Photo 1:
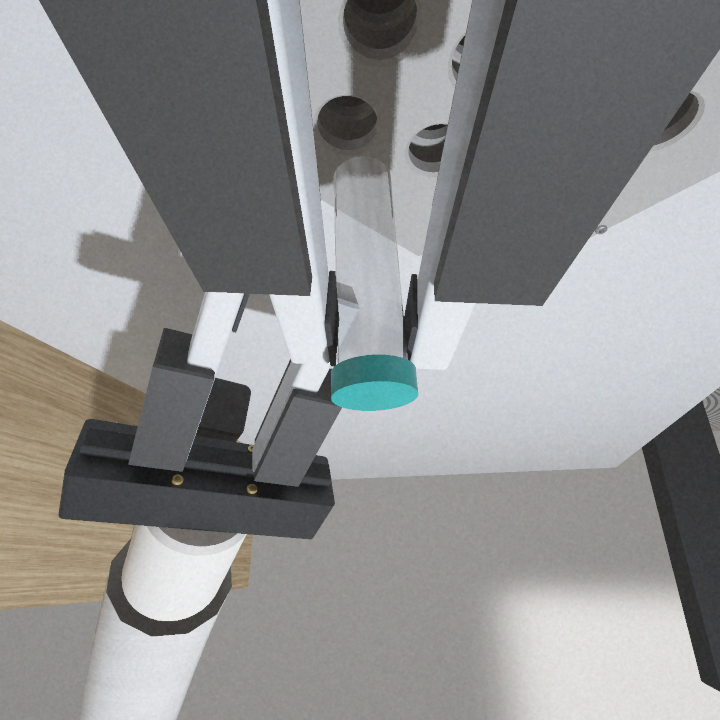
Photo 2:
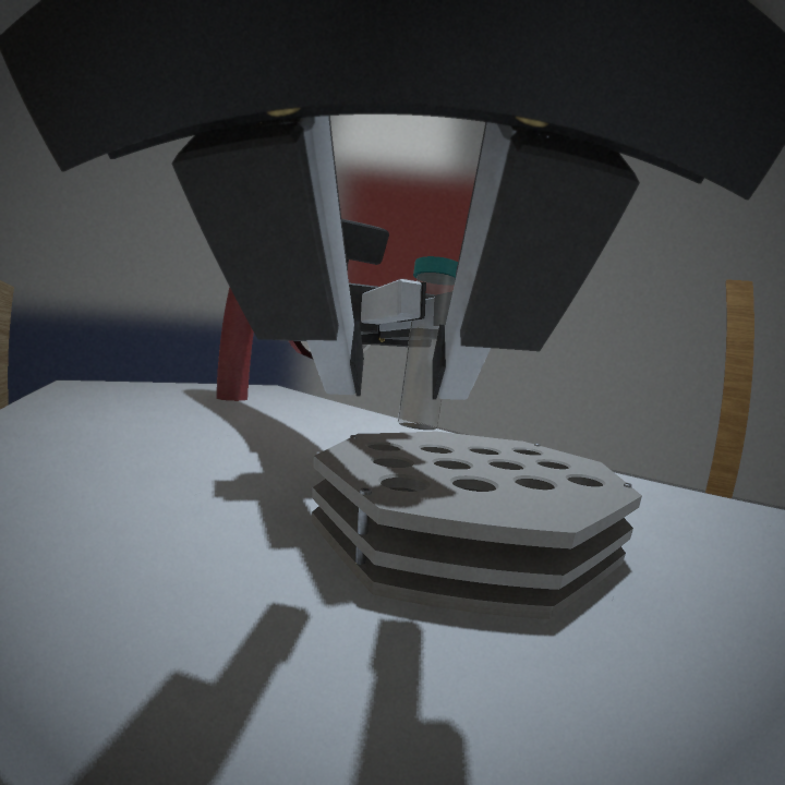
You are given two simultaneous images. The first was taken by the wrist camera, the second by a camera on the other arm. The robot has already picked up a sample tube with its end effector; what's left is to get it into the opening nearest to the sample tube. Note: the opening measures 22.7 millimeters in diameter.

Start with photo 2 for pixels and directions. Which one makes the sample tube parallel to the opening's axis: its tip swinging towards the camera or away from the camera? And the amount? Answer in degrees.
1° away

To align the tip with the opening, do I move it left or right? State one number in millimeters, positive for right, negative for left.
-3.7

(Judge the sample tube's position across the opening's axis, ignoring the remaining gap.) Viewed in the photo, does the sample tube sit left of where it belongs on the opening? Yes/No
No

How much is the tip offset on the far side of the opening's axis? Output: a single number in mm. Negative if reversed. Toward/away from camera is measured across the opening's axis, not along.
4.6

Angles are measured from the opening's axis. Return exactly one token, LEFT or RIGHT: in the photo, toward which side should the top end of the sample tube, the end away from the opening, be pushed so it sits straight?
LEFT
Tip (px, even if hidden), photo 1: (362, 177)
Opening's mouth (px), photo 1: (347, 127)
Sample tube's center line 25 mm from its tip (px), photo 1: (365, 235)
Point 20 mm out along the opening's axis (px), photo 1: (346, 166)
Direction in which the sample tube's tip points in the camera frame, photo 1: [-0.05, -0.91, 0.41]
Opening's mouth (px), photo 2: (404, 482)
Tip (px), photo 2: (417, 426)
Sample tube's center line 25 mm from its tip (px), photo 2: (424, 374)
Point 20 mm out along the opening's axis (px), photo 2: (408, 442)
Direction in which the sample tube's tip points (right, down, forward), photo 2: [-0.13, 0.99, 0.07]
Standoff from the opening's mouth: 27.3 mm
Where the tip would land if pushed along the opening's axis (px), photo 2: (411, 480)
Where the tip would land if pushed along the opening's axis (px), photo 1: (362, 122)

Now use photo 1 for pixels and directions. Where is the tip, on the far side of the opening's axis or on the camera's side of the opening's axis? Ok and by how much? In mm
2.3 mm to the camera's side

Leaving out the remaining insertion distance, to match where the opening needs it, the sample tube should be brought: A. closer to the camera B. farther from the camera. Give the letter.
B

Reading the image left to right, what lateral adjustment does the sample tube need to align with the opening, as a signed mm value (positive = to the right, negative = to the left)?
-5.4 mm

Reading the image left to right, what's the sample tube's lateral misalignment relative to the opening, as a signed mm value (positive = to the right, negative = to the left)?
+5.4 mm
